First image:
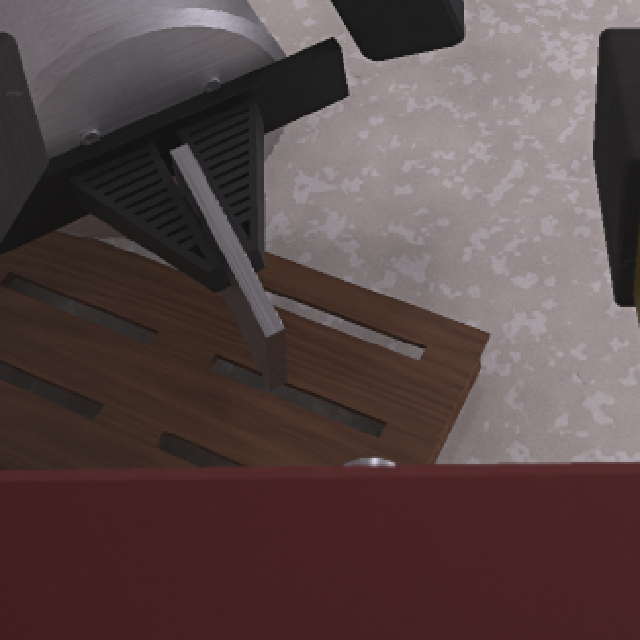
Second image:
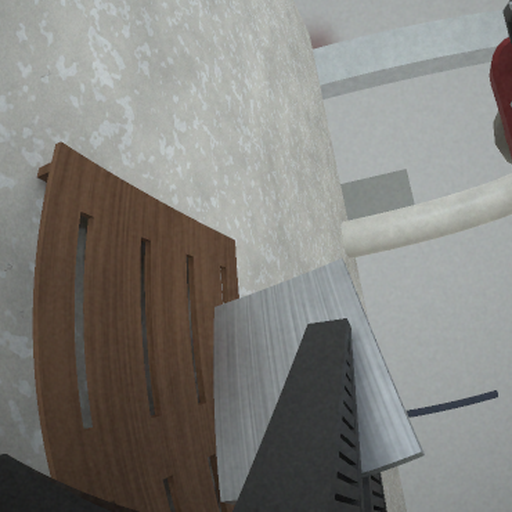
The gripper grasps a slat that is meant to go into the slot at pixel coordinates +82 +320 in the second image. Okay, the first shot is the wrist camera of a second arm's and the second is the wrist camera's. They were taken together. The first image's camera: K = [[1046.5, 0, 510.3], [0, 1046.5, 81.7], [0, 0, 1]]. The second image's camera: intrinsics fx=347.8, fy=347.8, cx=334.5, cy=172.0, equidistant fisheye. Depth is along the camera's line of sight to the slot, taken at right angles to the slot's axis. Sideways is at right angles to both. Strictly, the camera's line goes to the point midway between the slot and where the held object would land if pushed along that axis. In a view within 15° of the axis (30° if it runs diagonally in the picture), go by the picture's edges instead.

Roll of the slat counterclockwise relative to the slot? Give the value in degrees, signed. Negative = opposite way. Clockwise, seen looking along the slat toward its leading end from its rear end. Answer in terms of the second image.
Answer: -34
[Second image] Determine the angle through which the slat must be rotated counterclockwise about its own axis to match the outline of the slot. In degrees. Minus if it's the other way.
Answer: 34
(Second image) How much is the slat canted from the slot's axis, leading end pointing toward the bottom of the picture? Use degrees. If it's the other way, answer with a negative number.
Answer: 14
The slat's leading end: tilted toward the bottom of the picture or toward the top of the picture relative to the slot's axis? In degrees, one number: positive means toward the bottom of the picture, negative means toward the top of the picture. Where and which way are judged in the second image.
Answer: 14
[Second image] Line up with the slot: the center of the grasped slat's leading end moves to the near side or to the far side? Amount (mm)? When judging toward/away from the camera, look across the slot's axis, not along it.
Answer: 19.2 mm to the near side
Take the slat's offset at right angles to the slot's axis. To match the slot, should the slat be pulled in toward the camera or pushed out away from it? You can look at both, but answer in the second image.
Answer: Pulled in
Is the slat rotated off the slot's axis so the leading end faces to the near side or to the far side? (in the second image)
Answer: near side
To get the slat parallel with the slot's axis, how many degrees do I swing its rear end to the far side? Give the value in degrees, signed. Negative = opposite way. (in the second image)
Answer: -4
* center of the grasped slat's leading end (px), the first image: [234, 298]
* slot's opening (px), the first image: [338, 321]
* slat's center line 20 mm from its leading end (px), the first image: [229, 269]
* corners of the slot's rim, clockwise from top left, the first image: [262, 285], [426, 346], [419, 360], [253, 298]
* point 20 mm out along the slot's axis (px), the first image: [329, 284]
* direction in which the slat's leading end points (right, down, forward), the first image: [-0.16, 0.55, 0.82]
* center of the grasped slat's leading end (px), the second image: [218, 394]
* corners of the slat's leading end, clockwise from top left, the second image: [213, 307], [222, 316], [232, 504], [220, 501]
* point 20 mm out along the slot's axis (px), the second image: [135, 320]
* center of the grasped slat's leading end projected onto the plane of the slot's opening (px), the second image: [135, 387]
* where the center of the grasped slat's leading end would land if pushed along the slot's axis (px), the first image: [254, 351]
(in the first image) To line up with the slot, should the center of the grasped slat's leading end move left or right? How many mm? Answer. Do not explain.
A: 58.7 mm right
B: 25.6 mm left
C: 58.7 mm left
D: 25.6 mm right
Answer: D
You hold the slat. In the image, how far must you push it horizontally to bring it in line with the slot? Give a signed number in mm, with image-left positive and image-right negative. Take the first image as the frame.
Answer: -25.6 mm
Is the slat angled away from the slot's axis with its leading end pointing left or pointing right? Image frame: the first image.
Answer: left
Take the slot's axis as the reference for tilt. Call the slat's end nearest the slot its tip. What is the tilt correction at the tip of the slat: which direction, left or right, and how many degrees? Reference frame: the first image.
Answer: Right, 6°
